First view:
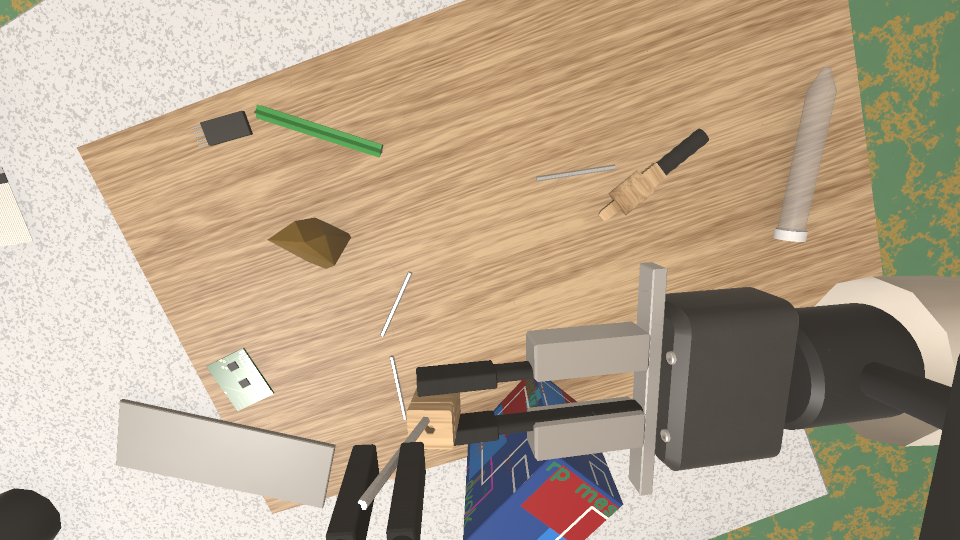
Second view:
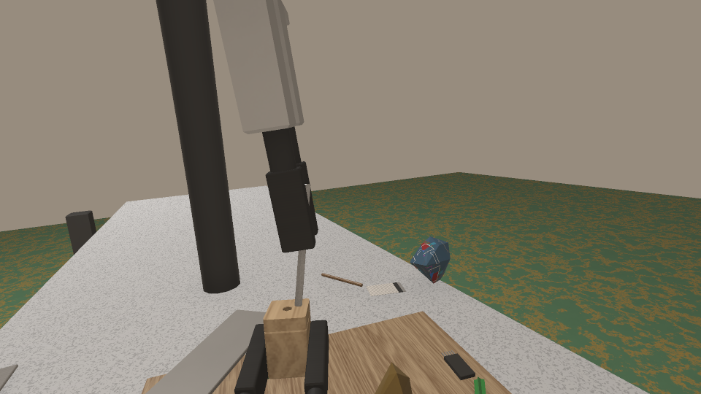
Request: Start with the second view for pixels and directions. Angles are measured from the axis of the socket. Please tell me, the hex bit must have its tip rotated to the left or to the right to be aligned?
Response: To the right.

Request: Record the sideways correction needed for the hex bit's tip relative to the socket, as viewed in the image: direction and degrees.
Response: Right, 8.4°

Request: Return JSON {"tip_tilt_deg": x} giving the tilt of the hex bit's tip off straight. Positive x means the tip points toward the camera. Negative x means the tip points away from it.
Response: {"tip_tilt_deg": 6.9}

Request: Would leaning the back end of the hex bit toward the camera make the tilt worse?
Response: No

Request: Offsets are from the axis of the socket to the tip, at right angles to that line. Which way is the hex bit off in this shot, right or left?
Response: It's off to the right.
